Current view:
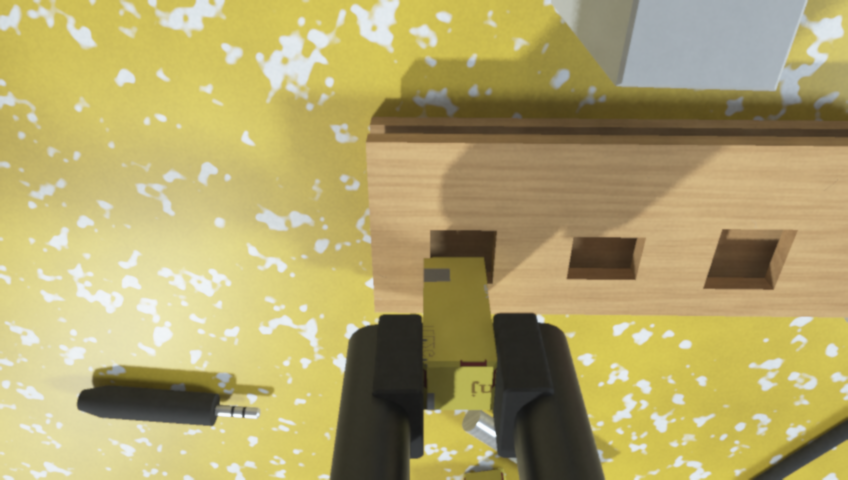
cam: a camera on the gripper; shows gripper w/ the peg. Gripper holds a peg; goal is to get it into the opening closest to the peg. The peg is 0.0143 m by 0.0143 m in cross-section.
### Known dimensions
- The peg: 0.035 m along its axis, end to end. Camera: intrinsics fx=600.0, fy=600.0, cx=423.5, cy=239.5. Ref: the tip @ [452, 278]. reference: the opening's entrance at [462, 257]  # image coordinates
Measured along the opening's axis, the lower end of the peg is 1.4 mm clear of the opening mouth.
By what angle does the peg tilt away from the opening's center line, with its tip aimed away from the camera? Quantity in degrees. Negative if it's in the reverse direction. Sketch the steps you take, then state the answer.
If it were straight, the peg would be seen about 37° from end-on
It's seen about 39° from end-on
Its back end leans 39 - 37 = 2° away from the camera, so its tip points toward the camera
Answer: -2
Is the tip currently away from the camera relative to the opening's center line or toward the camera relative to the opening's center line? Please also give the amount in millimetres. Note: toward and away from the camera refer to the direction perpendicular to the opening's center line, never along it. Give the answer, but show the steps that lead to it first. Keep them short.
Tip at [452, 278], opening at [462, 257]
Gap along the axis ≈ 1.4 mm
Pushed straight in, it lands at [452, 275]
Its miss has a component of 17.3 px away from the camera
Scale that way ≈ 3.33 px/mm
Offset = 17.3 / 3.33 = 5.2 mm
Answer: Away, 5.2 mm
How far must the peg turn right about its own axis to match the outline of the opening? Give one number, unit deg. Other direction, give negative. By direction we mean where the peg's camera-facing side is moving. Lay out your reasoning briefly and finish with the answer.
Across its tip, its midline runs from [427, 279] to [478, 278]
Matched to the opening, that would run from [427, 278] to [478, 278]
So it's rolled about 1° left
Answer: +1
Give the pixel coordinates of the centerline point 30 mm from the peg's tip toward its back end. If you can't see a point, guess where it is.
[458, 371]
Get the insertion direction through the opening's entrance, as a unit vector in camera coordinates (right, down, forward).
[0.01, -0.55, 0.84]
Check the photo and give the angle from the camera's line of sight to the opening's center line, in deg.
35°
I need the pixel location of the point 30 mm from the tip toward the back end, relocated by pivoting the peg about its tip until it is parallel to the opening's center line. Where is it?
[457, 367]
